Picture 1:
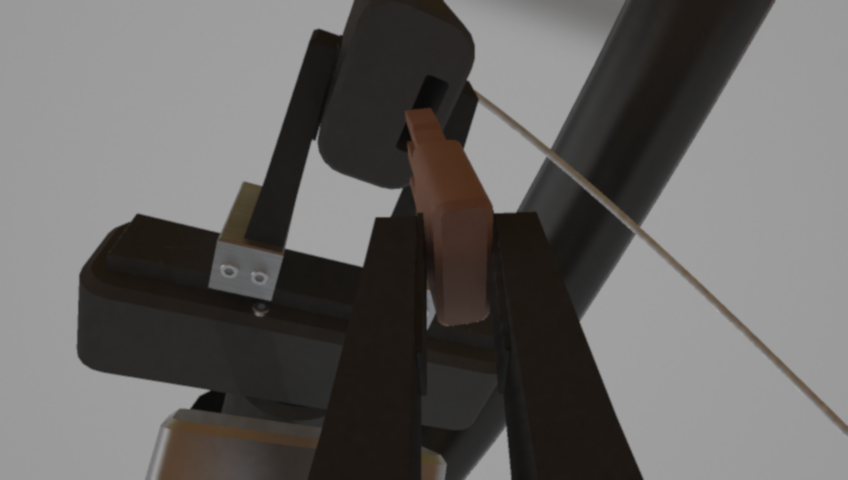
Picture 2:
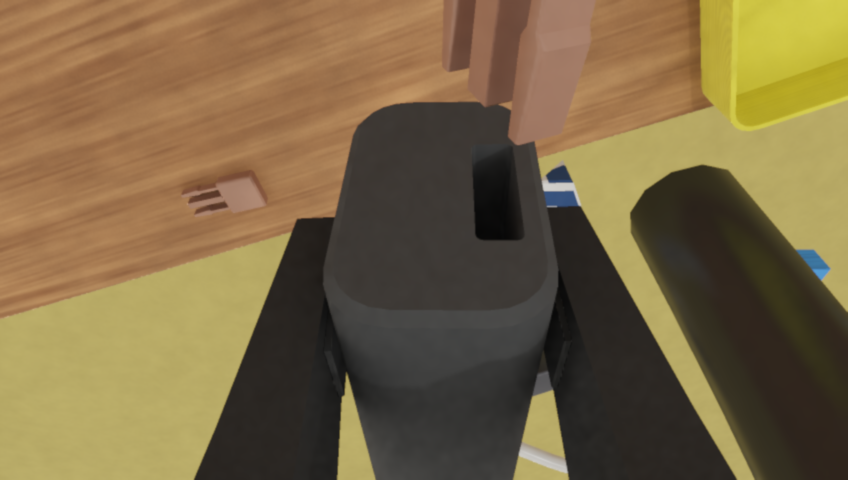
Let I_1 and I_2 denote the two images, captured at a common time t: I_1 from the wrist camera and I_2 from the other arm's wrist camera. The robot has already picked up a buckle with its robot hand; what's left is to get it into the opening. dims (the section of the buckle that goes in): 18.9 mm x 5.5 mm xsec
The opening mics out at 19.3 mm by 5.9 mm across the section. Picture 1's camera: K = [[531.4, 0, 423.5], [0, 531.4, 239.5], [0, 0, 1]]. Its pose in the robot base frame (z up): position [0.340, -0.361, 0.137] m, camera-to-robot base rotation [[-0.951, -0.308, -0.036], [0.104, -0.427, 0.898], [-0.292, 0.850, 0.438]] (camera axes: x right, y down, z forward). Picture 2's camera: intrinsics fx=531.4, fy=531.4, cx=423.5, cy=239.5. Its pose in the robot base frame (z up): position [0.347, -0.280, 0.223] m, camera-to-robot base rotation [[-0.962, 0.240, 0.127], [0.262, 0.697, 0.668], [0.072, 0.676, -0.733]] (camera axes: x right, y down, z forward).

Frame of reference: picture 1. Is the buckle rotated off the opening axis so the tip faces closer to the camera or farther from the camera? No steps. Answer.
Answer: closer

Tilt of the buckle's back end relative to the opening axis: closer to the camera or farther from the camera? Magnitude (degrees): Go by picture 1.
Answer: farther, 2°

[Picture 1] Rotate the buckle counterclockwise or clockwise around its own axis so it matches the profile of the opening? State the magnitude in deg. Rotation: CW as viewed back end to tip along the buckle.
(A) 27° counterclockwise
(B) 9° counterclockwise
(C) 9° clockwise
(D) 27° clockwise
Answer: D

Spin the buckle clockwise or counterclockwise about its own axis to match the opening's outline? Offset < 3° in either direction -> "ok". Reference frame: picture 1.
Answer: clockwise

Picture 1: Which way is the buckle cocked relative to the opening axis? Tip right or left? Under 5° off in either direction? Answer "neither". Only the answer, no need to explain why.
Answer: neither

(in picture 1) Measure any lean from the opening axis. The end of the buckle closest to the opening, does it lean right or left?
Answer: It leans left.

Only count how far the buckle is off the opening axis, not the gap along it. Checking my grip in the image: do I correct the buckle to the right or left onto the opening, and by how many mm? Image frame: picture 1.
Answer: Right, 2.0 mm

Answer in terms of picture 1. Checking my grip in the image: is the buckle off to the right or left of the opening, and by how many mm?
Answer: Left, 2.0 mm

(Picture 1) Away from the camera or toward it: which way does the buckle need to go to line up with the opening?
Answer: toward

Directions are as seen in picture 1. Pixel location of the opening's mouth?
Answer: (421, 116)

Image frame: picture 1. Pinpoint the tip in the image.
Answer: (420, 147)

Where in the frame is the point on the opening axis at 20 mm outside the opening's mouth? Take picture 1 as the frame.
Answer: (430, 149)

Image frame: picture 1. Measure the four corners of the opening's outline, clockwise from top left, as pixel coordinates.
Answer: (426, 73), (450, 83), (417, 156), (394, 148)

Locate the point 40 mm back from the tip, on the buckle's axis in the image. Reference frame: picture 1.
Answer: (459, 255)

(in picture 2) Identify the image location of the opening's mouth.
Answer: (495, 187)

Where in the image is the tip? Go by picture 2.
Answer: (497, 96)

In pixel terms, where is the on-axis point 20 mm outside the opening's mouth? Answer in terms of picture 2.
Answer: (507, 41)

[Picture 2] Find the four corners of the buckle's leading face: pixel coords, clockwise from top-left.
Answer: (440, 65), (481, 56), (563, 133), (516, 145)

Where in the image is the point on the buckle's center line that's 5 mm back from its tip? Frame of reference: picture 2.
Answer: (503, 53)

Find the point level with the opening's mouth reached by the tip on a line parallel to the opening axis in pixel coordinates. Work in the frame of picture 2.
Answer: (489, 198)

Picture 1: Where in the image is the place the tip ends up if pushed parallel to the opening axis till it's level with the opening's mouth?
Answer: (414, 123)
